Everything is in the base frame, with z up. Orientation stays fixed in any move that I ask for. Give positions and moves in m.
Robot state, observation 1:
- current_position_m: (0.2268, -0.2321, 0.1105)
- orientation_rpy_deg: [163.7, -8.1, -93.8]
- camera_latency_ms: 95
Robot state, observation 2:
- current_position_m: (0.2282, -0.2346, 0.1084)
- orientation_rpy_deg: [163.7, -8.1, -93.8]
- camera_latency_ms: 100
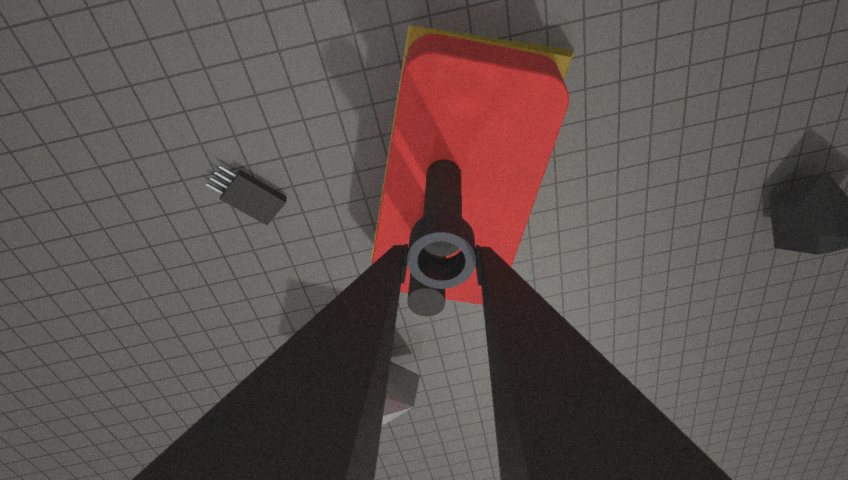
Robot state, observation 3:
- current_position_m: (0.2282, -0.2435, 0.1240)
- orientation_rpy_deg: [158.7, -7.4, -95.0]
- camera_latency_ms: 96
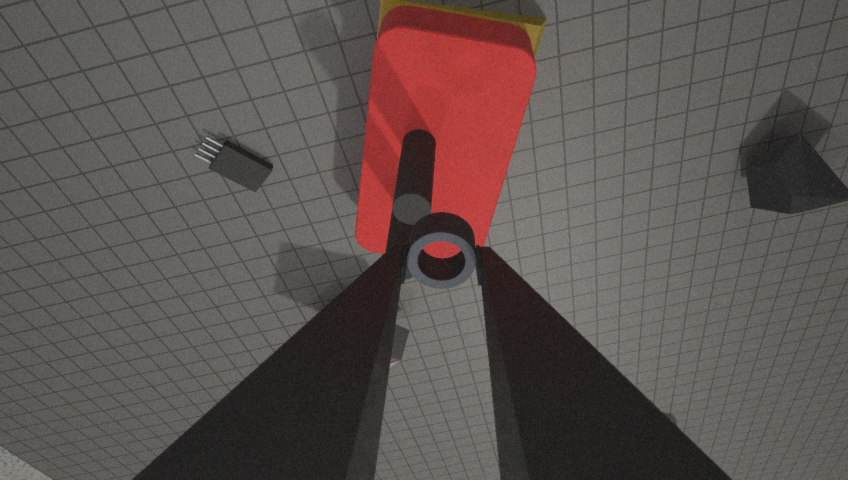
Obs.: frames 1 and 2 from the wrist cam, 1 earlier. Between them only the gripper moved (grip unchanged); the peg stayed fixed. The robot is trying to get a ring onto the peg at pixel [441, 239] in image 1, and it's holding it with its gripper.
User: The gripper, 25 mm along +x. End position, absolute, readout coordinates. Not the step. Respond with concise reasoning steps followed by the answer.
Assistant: Now at (0.2282, -0.2435, 0.1240)
Move by (0.0250, 0.0000, 0.0000)
x: 0.2282 + 0.0250 = 0.2532
y: -0.2435 + 0.0000 = -0.2435
z: 0.1240 + 0.0000 = 0.1240
Final answer: (0.2532, -0.2435, 0.1240)
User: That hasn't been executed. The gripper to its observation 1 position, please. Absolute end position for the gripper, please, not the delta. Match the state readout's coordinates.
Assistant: (0.2268, -0.2321, 0.1105)
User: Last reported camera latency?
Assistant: 96 ms
